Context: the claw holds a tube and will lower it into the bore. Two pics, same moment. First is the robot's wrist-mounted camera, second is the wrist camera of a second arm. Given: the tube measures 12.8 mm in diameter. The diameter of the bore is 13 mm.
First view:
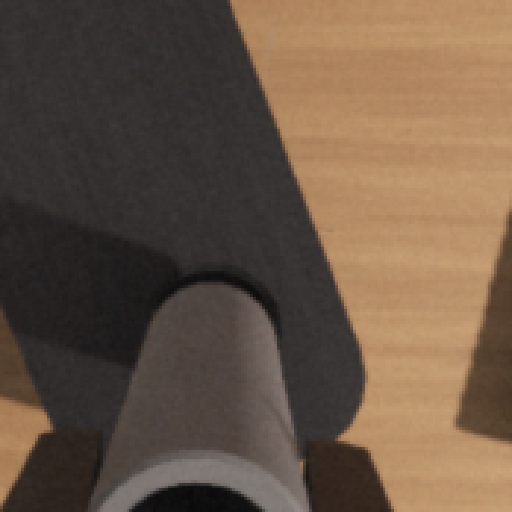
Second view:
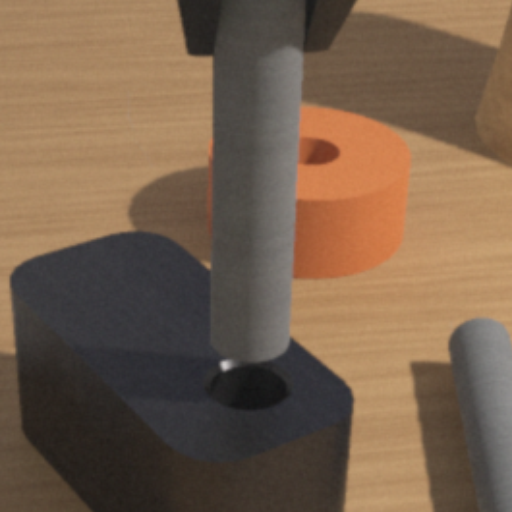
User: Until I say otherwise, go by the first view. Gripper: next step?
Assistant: It's lined up and straight, so guide it straight in.
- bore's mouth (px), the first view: [211, 332]
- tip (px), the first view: [210, 347]
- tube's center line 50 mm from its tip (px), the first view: [201, 489]
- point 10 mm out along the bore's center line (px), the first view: [210, 349]
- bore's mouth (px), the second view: [248, 383]
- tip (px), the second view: [249, 339]
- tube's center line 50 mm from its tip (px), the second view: [258, 46]
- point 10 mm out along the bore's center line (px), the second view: [250, 333]
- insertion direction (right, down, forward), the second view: [-0.04, 0.79, 0.61]
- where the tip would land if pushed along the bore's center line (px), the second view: [248, 383]
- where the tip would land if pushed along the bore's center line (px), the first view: [211, 332]

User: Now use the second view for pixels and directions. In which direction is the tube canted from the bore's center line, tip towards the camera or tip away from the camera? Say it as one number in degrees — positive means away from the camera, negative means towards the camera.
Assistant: 0
